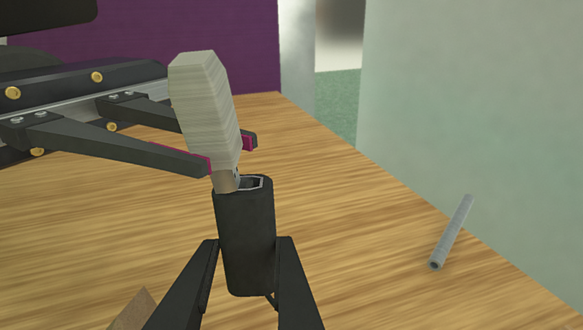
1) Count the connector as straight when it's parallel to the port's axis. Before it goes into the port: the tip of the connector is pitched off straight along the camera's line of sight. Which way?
Away from the lens
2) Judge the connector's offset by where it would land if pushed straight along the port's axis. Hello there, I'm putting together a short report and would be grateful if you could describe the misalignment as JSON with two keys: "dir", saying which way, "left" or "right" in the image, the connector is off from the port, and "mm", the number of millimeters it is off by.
{"dir": "left", "mm": 7.1}
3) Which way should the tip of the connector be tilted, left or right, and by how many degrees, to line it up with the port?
Left, 6 degrees
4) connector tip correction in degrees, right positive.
-6
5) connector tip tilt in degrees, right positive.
6
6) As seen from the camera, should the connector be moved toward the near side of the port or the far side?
far
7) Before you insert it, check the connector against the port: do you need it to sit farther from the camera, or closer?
Farther
